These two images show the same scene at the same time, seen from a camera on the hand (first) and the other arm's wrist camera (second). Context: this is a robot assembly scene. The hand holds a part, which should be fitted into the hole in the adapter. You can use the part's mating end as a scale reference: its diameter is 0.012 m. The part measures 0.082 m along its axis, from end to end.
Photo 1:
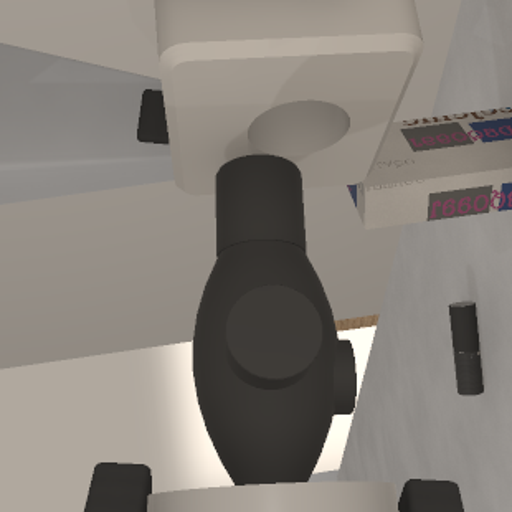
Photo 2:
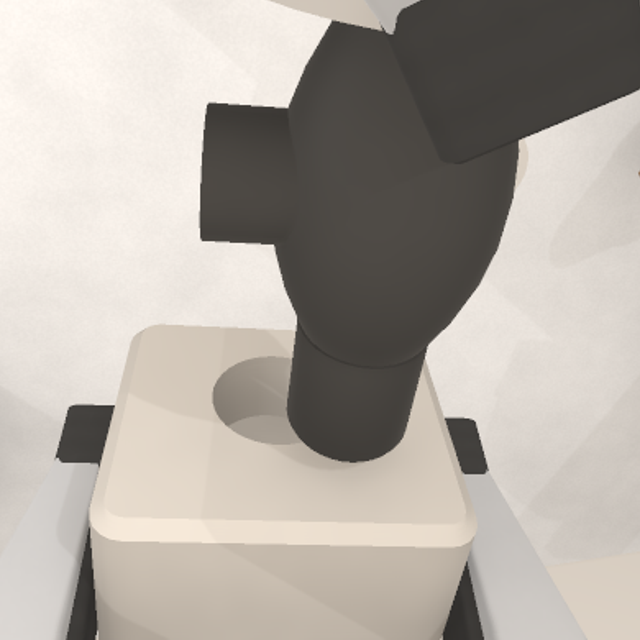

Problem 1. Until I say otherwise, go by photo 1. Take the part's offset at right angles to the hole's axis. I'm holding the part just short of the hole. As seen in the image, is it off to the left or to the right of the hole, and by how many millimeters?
To the left, 6 mm

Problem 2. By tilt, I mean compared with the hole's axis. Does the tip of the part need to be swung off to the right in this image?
No.

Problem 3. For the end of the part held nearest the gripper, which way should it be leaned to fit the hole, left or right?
right

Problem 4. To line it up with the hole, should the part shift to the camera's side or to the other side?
the camera's side

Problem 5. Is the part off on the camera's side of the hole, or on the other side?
the other side
